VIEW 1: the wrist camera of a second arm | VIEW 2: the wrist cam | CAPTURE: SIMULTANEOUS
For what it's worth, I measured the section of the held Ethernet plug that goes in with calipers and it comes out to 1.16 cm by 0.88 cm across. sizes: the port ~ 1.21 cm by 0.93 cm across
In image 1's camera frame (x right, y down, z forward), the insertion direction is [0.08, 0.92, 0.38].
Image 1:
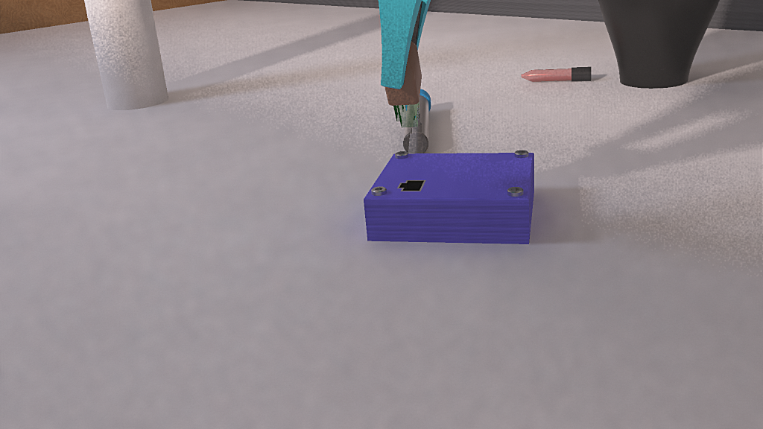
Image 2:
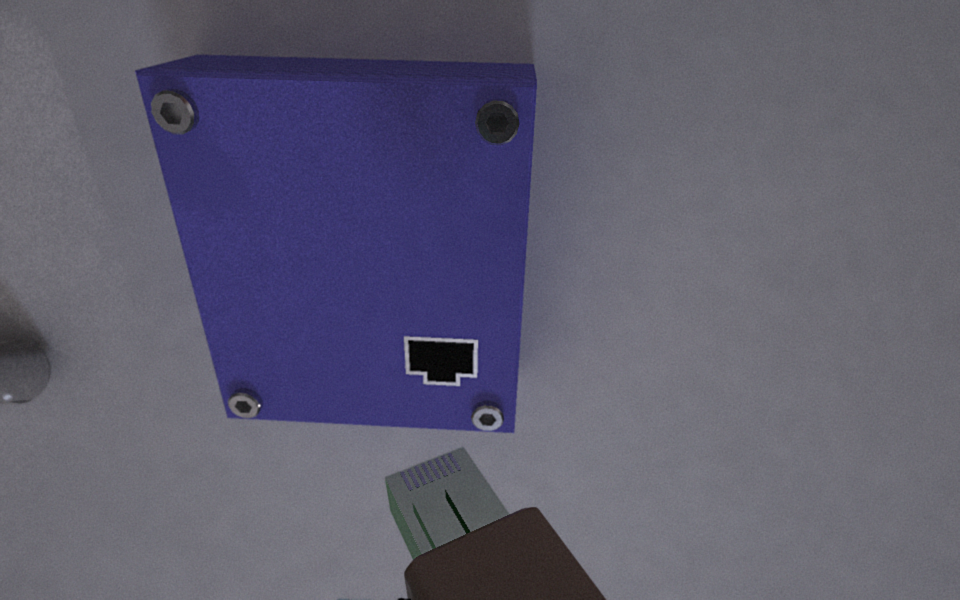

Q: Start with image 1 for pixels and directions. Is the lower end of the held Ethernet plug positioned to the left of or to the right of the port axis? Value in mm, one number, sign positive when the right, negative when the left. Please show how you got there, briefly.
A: Tip at (410, 117), port at (413, 185)
Gap along the axis ≈ 30.3 mm
Pushed straight in, it lands at (415, 186)
Its miss has a component of 1.9 px to the right
Scale that way ≈ 2.36 px/mm
Offset = 1.9 / 2.36 = 0.8 mm
Final answer: +0.8

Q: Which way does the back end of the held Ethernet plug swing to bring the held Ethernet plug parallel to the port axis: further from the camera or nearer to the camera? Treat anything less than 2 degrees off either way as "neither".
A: Further

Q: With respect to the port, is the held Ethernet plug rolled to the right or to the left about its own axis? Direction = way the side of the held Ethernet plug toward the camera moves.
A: Right

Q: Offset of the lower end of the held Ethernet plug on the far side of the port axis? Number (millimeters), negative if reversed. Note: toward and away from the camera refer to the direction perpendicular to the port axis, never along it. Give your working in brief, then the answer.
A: Image 1: tip at (410, 117), port at (413, 185)
Image 2: tip at (426, 477), port at (441, 357)
Let g be the gap along the axis, d the offset away from image 1's camera, and s the offset to the right in image 1
s ≈ 0.8 mm
In image 1 it looks 27.9 mm out along the axis: 0.94 g + 0.34 d = 27.9
In image 2 it looks 1.2 mm across the axis (right is positive): -0.93 d - 0.37 s = 1.2
Solving: g = 30.3 mm, d = -1.6 mm
Final answer: -1.6

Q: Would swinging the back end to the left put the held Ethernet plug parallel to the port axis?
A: No

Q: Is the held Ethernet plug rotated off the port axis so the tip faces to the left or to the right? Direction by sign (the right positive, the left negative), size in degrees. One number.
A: +5
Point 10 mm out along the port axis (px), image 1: (411, 163)
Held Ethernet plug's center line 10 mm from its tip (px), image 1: (407, 99)
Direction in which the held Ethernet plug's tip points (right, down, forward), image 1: [0.17, 0.60, 0.78]
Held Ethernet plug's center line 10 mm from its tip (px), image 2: (456, 530)
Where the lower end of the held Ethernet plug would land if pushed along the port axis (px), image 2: (448, 352)
